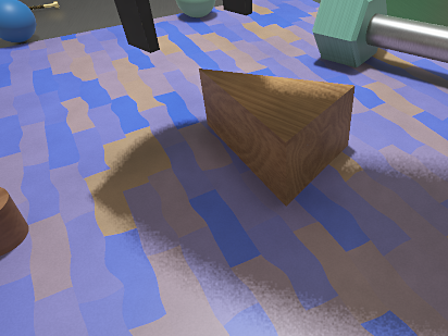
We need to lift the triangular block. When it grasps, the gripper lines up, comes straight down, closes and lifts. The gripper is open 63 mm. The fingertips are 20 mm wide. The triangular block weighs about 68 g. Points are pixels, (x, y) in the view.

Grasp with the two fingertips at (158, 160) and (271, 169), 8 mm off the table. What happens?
A finger hits the triangular block on the way in.
